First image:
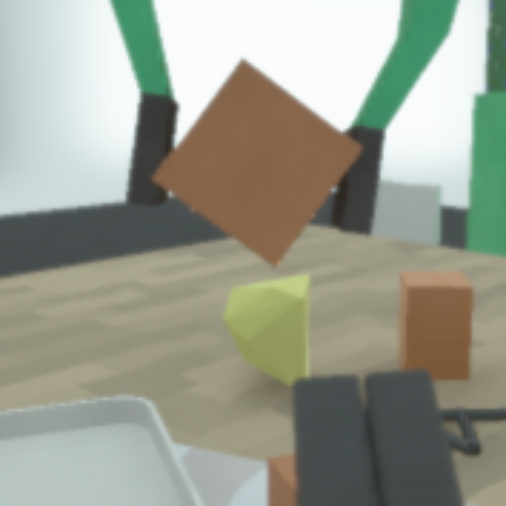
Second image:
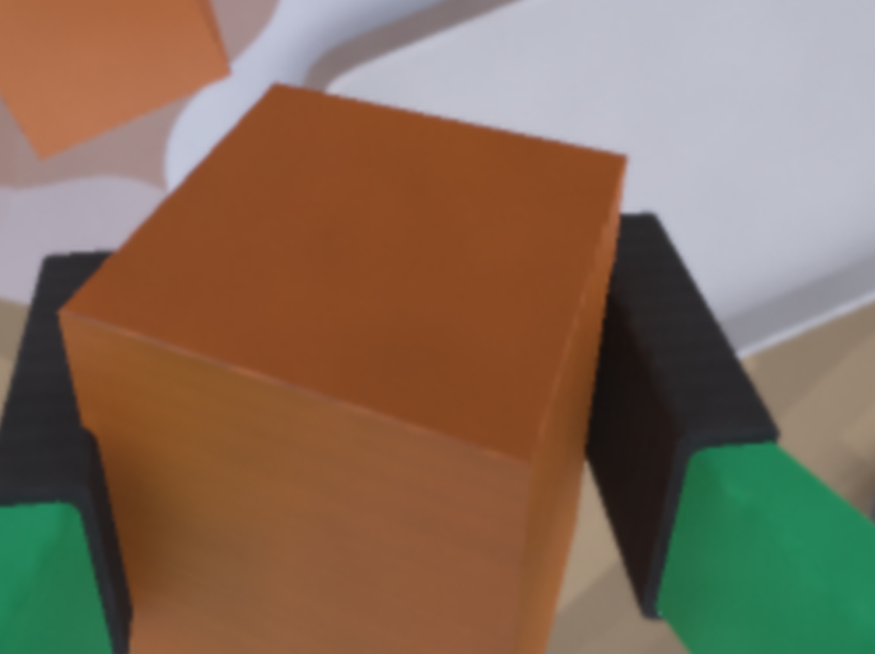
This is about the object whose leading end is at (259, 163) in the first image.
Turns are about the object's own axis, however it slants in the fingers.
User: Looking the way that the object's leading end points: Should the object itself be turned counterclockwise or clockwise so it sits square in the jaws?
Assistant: clockwise
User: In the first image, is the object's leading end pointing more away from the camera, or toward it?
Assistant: toward
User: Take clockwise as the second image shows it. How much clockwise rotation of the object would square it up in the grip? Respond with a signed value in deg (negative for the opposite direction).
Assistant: -28
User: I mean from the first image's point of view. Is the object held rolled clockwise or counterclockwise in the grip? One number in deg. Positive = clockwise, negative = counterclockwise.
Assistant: +28
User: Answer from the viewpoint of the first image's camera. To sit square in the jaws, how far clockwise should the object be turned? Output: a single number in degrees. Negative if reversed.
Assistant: -28
